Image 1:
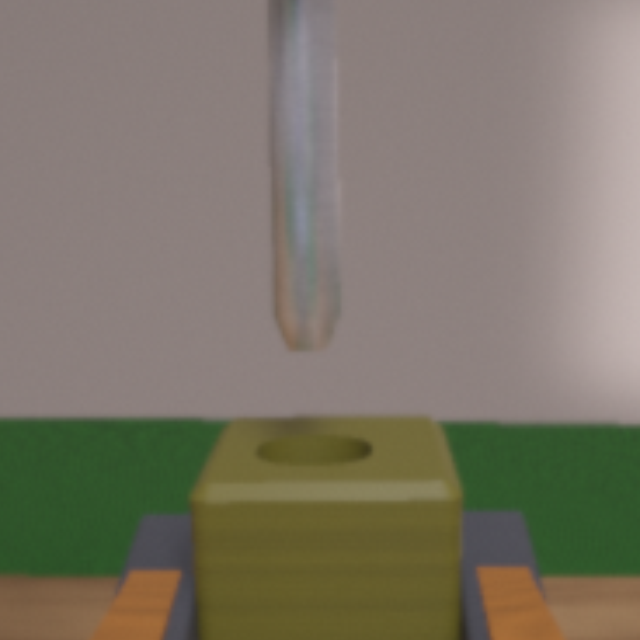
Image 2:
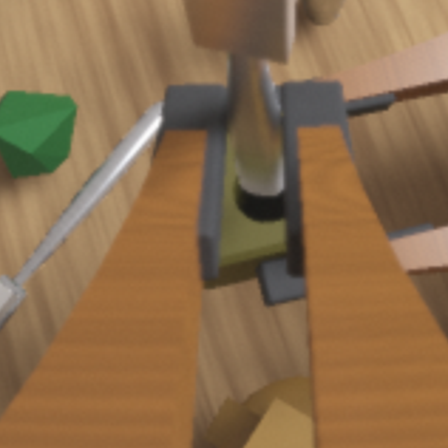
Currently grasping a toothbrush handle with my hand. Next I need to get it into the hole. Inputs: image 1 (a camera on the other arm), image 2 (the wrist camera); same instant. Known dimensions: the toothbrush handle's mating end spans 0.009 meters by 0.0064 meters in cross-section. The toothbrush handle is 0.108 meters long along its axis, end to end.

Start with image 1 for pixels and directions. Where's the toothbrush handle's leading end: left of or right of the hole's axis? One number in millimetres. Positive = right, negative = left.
-0.5
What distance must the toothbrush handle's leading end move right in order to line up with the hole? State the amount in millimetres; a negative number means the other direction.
+0.5
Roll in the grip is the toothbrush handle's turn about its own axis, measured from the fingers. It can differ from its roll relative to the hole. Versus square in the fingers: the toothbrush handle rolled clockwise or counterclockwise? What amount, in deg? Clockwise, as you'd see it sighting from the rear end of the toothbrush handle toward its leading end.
Clockwise, 14.0°
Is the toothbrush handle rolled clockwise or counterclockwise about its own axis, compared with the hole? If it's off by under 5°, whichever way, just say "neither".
Clockwise
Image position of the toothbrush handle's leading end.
(308, 348)
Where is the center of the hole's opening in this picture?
(314, 449)
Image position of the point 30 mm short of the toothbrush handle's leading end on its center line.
(303, 87)
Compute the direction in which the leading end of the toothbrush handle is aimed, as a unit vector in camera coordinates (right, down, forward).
[0.01, 0.97, 0.22]
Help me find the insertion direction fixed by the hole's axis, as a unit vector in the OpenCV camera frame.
[0.00, 0.97, 0.23]
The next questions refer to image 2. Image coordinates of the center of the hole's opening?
(271, 189)
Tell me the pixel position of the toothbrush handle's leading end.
(262, 182)
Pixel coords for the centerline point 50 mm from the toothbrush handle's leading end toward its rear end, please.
(254, 114)
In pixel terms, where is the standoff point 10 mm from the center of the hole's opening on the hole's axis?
(270, 179)
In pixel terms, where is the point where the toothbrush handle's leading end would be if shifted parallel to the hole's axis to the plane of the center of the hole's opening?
(263, 194)
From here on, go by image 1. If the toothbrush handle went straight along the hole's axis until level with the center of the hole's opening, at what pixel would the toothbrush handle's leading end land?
(310, 446)
